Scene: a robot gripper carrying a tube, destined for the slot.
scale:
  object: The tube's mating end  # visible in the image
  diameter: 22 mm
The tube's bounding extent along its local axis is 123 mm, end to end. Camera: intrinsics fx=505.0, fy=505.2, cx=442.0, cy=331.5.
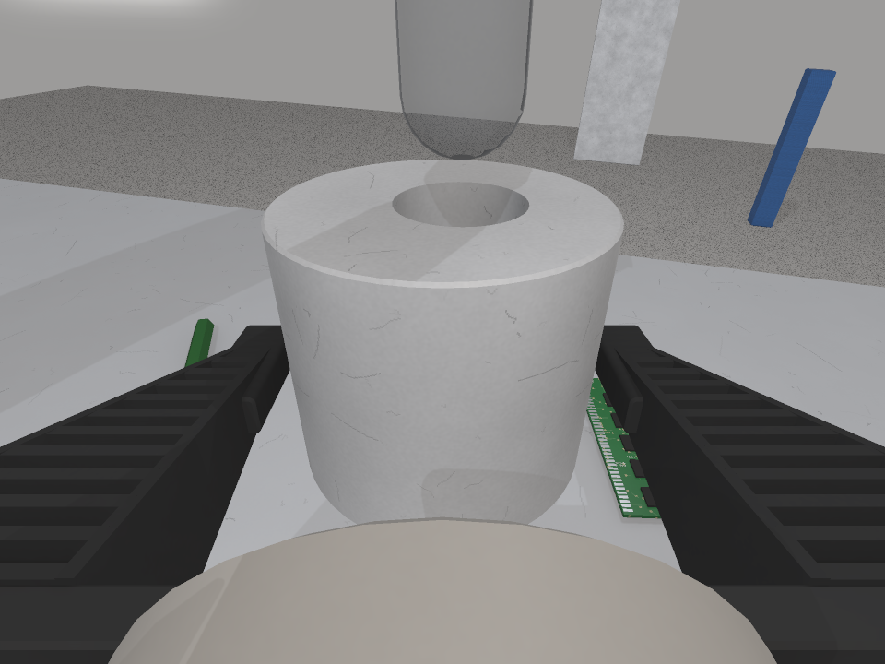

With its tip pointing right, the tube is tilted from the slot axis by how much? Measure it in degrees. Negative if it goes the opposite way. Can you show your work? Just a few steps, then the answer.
Tip at (462, 157)
20 mm back along its center line: (463, 32)
If it were straight, that would be at (464, 32)
The difference has a component of 1.5 px left
At about 6.1 px/mm, that's 1.5 / 6.1 = 0.2 mm
Its rear end leans asin(0.2 / 20) = 1° that way, so its tip points right
=> 1
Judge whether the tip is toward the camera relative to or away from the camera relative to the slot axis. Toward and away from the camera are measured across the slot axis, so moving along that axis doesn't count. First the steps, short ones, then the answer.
Tip at (462, 157), slot at (460, 201)
Gap along the axis ≈ 7.4 mm
Pushed straight in, it lands at (461, 196)
Its miss has a component of 5.3 px away from the camera
Scale that way ≈ 1.69 px/mm
Offset = 5.3 / 1.69 = 3.1 mm
=> Away
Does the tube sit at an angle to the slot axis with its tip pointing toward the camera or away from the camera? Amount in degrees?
0°
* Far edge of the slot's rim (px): (460, 181)
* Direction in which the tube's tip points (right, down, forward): [0.01, 0.84, 0.54]
